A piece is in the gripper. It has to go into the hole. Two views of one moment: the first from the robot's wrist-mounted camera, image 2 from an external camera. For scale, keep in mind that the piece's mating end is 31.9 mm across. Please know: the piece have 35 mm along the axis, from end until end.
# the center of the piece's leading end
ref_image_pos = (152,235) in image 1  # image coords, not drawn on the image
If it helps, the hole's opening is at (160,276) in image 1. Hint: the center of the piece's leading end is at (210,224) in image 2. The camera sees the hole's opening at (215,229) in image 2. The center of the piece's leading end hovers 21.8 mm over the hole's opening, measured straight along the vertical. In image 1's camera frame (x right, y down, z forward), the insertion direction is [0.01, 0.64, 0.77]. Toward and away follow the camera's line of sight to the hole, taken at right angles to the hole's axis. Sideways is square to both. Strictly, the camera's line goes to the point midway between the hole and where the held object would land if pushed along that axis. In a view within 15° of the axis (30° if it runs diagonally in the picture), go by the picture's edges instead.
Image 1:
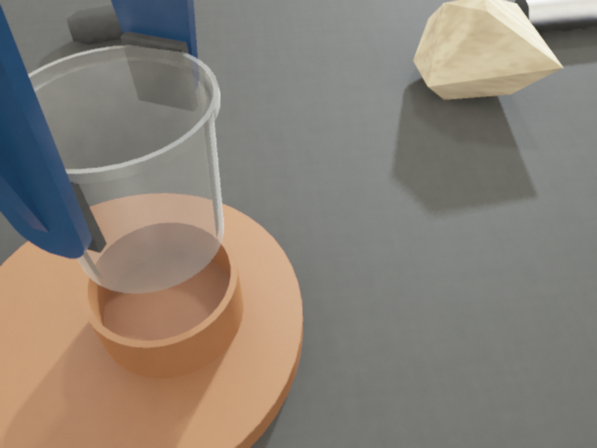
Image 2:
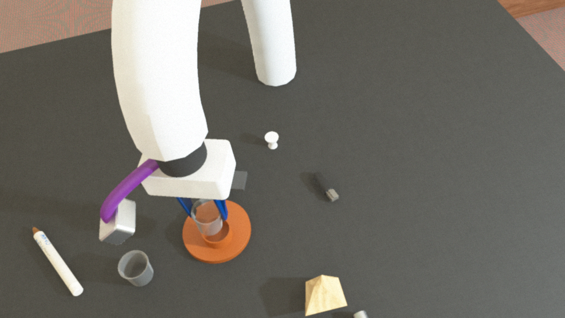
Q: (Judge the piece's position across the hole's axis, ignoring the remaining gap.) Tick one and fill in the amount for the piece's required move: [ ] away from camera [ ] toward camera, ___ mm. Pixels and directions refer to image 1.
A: Away from camera, 5 mm
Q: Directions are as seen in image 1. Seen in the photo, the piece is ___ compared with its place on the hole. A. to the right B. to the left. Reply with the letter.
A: A
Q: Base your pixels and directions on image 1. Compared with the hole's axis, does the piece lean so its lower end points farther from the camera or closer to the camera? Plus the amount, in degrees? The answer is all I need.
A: Closer, 4°
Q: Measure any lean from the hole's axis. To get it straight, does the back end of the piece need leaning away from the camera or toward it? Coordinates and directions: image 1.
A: Toward the camera
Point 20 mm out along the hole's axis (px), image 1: (142,227)
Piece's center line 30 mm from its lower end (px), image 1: (114,123)
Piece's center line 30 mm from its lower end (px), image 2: (207,212)
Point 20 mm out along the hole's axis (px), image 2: (213,222)
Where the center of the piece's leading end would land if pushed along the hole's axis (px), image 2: (213,232)
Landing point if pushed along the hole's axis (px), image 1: (171,288)
